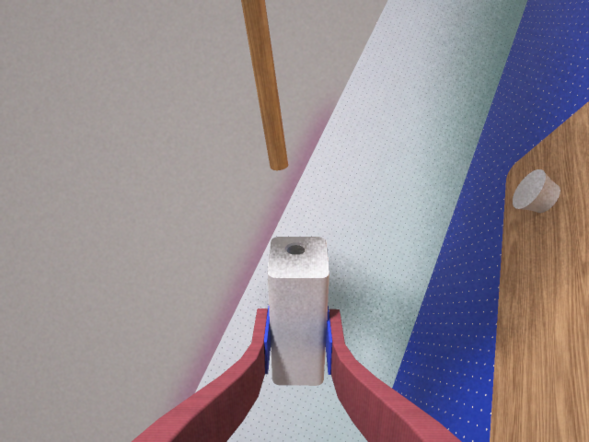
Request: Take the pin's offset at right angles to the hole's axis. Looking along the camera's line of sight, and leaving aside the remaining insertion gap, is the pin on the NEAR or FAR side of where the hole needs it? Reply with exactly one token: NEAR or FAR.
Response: FAR

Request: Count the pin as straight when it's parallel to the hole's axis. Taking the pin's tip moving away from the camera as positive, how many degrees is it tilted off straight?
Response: 6.7°

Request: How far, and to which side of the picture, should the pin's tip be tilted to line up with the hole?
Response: 6.6° to the left

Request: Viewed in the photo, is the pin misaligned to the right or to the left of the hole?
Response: Left
